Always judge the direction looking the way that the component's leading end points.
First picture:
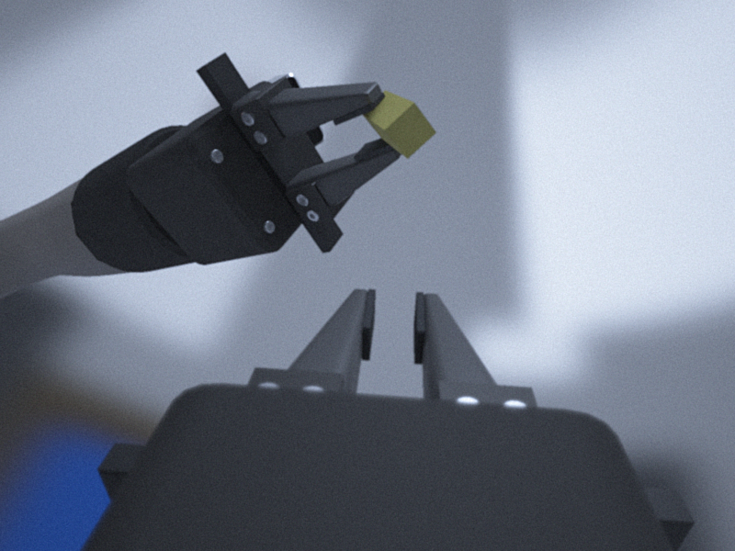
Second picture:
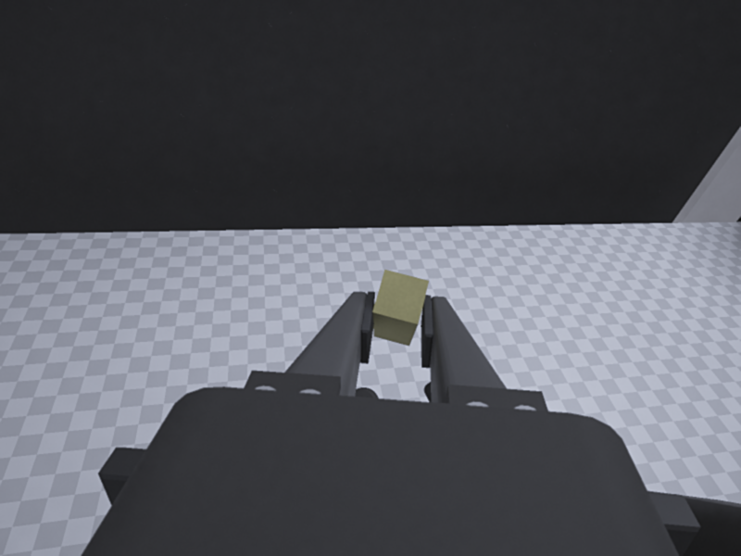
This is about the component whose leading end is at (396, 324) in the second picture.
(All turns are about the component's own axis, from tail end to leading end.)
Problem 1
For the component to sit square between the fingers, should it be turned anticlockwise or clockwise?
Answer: anticlockwise
